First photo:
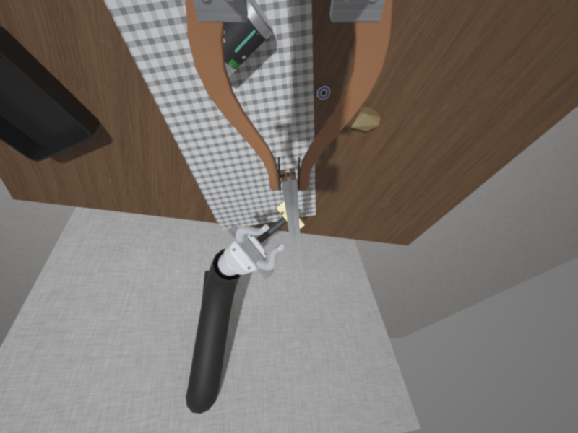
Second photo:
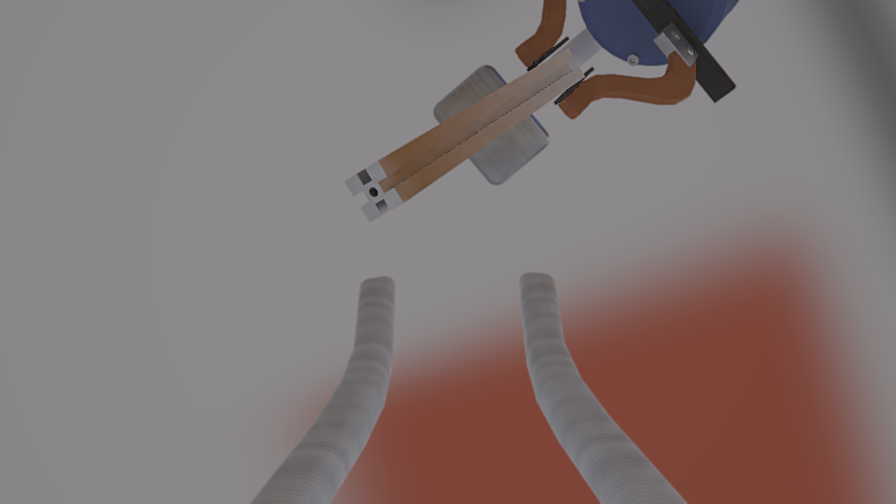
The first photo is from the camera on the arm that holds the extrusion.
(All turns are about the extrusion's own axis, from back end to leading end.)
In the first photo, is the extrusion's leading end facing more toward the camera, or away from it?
away

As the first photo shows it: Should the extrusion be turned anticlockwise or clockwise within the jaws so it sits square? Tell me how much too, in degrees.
clockwise, 9°

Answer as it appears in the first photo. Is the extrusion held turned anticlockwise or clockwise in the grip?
anticlockwise
